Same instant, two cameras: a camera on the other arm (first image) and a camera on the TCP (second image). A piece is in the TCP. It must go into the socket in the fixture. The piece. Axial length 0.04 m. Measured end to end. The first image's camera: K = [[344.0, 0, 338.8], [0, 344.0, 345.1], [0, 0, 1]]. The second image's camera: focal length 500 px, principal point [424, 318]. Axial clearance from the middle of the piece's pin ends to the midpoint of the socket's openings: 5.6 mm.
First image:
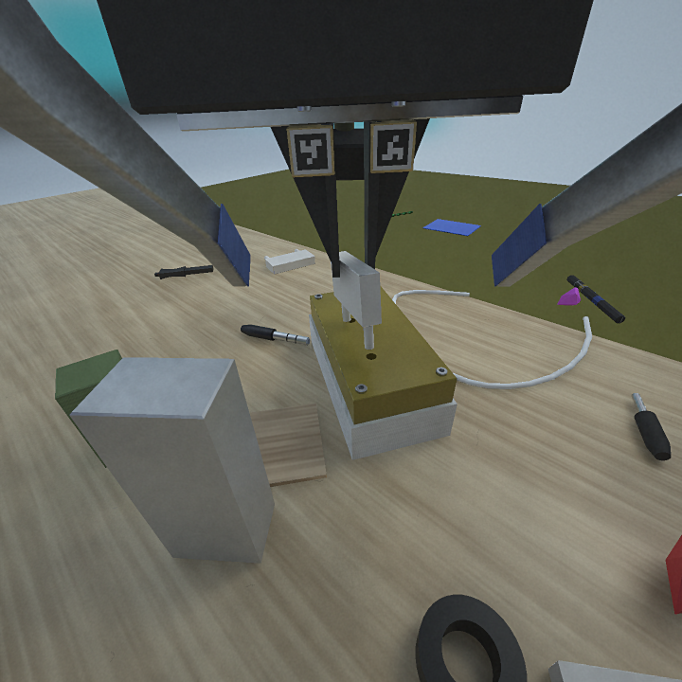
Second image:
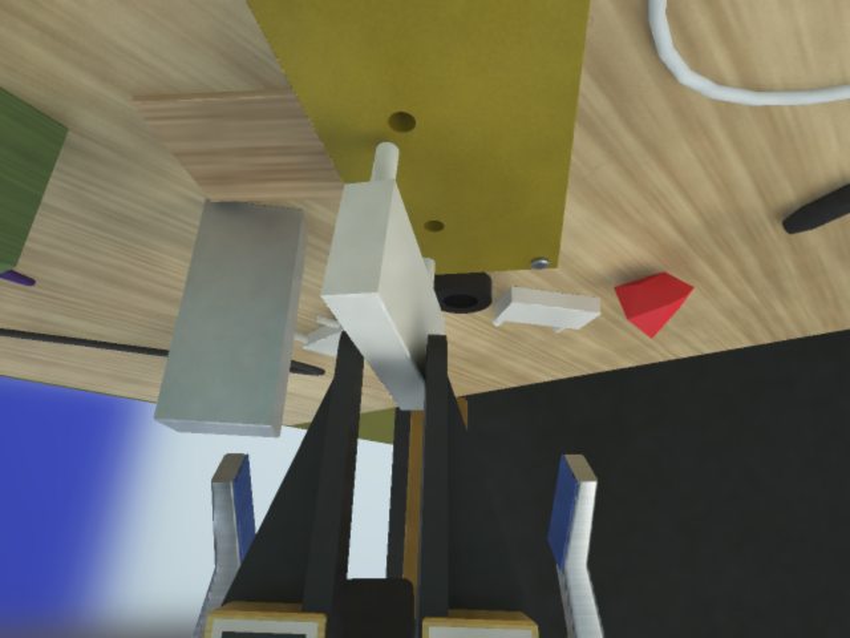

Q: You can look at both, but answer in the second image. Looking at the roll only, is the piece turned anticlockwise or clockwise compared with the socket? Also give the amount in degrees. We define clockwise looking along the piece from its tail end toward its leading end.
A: 2° anticlockwise

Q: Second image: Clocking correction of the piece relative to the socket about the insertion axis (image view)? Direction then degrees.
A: CW 2 deg

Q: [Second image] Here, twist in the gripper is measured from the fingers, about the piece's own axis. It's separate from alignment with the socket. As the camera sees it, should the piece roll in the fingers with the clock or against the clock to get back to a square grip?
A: with the clock

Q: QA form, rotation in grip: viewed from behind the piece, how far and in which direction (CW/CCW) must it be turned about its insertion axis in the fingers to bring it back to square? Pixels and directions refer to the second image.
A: 15° CW

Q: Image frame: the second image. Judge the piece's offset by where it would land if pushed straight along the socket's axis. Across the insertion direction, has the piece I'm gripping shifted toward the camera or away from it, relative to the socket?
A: It has shifted away from the camera.

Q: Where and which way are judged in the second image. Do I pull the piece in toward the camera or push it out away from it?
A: Pull it in toward the camera, 4.6 mm.

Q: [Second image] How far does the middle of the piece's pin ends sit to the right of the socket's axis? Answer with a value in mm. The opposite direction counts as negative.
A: -2.1

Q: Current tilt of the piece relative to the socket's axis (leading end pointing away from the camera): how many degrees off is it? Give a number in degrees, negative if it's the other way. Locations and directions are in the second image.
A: 8

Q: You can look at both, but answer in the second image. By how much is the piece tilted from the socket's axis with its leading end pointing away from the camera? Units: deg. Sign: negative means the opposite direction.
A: 8

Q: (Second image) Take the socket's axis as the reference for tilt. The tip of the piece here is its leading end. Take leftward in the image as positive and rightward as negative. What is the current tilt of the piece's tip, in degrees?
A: -3°

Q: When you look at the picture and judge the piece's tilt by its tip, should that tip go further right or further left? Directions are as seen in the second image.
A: The tip should go further left.
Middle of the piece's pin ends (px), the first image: [357, 333]
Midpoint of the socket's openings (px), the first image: [360, 337]
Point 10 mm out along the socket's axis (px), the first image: [360, 322]
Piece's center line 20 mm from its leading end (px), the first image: [354, 299]
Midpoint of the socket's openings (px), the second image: [420, 182]
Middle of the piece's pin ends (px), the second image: [409, 212]
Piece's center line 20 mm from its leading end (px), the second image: [401, 281]
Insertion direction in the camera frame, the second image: [0.04, -0.93, 0.37]
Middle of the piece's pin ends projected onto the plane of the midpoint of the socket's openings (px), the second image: [411, 193]
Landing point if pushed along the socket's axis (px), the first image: [357, 341]
